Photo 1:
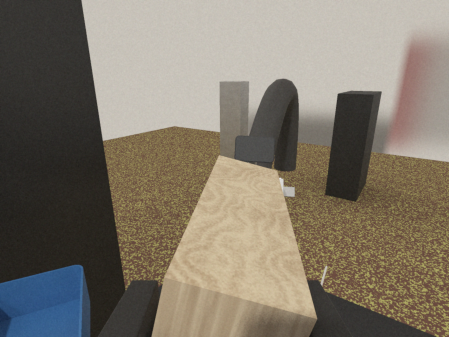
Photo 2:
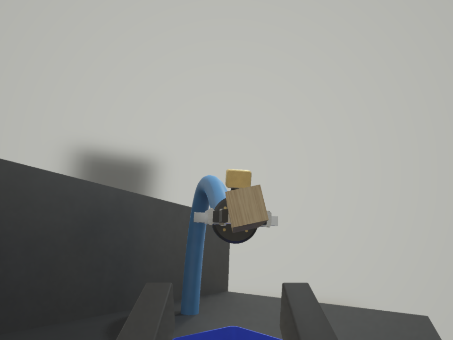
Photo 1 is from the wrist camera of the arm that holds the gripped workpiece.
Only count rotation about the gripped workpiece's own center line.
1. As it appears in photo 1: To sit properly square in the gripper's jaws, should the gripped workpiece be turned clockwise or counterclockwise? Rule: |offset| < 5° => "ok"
Counterclockwise
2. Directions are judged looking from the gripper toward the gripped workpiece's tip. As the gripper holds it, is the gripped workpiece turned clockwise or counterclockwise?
Clockwise
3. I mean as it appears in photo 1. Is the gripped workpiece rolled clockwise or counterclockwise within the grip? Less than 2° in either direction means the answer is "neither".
Clockwise
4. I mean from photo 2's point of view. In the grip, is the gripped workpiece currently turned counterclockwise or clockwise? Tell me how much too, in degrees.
Counterclockwise, 14°
